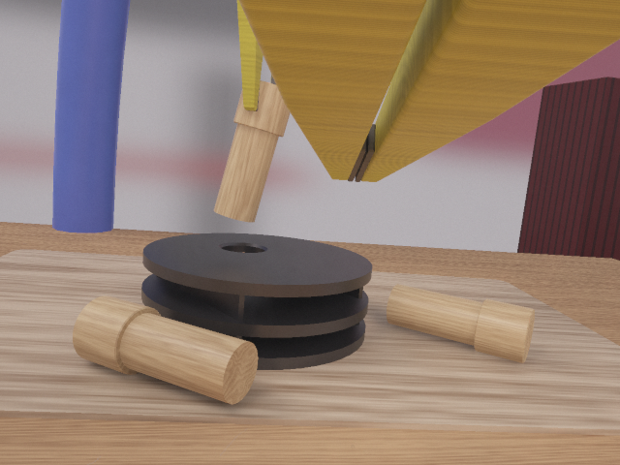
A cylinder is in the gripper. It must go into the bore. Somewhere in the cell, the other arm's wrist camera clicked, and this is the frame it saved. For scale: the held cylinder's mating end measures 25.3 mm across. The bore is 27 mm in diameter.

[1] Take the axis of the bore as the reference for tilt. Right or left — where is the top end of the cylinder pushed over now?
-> It is pushed over to the right.
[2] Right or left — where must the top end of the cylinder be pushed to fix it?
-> It must be pushed to the left.
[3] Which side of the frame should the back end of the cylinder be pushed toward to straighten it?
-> Left
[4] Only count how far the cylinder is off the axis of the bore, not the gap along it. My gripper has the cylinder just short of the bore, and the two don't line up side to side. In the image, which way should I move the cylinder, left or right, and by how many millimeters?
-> Right, 6.8 mm
